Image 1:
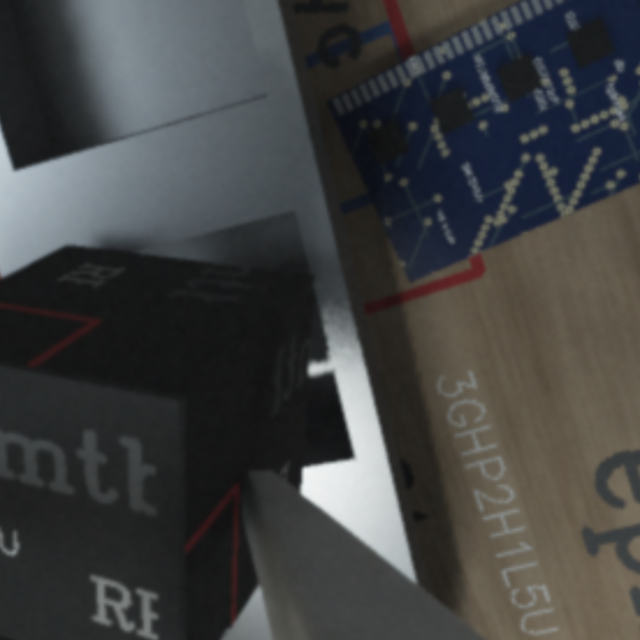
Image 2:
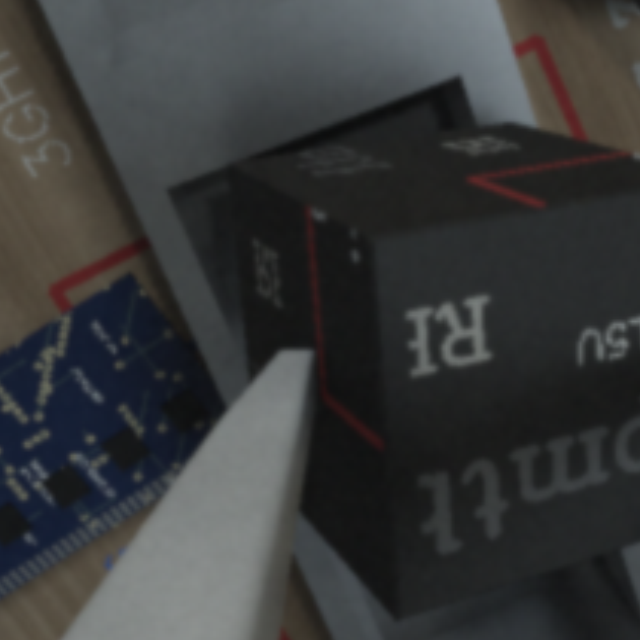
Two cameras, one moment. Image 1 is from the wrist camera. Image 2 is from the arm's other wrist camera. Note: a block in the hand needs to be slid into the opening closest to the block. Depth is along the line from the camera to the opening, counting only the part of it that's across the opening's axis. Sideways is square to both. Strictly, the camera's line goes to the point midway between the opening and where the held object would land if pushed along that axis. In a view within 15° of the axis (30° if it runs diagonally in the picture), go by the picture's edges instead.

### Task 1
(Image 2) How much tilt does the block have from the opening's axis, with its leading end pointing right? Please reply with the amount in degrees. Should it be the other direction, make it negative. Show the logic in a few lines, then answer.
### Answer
Leading end at [385, 288]
50 mm back along its center line: [544, 383]
If it were straight, that would be at [454, 433]
The difference has a component of 103.9 px right
At about 7.86 px/mm, that's 103.9 / 7.86 = 13.2 mm
Its back end leans asin(13.2 / 50) = 15° that way, so its leading end points left
So: -15
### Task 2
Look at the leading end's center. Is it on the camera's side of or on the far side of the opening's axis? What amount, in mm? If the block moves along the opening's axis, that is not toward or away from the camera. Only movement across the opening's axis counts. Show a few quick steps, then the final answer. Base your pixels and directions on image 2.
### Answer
Image 2: leading end at [385, 288], opening at [368, 266]
Image 1: leading end at [184, 380], opening at [199, 366]
Let g be the gap along the axis, d the offset away from image 2's camera, and s the offset to the right in image 2
s ≈ 1.2 mm
In image 2 it looks 4.4 mm out along the axis: 0.39 g + 0.92 d - 0.01 s = 4.4
In image 1 it looks 3.8 mm out along the axis: 0.34 g - 0.67 d + 0.66 s = 3.8
Solving: g = 10.0 mm, d = 0.6 mm
So: far side, 0.6 mm
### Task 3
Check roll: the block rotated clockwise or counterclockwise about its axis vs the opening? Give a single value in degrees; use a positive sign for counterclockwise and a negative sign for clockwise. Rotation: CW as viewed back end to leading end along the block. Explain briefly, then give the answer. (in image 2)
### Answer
Across its leading end, its midline runs from [375, 144] to [395, 424]
Matched to the opening, that would run from [334, 157] to [433, 409]
So it's rolled about 17° clockwise
So: -17
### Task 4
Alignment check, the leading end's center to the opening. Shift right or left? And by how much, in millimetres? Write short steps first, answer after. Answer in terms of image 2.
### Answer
Leading end at [385, 288], opening at [368, 266]
Gap along the axis ≈ 10.0 mm
Pushed straight in, it lands at [375, 266]
Its miss has a component of 7.0 px right
Scale that way ≈ 5.93 px/mm
Offset = 7.0 / 5.93 = 1.2 mm
So: left, 1.2 mm
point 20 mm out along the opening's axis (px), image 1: [182, 400]
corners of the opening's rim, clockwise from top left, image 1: [45, 274], [295, 210], [356, 459], [117, 501]
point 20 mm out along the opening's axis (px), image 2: [388, 312]
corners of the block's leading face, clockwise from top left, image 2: [229, 165], [507, 124], [519, 393], [259, 458]
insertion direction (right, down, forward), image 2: [-0.22, -0.32, 0.92]
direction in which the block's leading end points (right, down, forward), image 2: [-0.45, -0.19, 0.87]
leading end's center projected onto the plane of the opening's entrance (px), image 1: [193, 365]
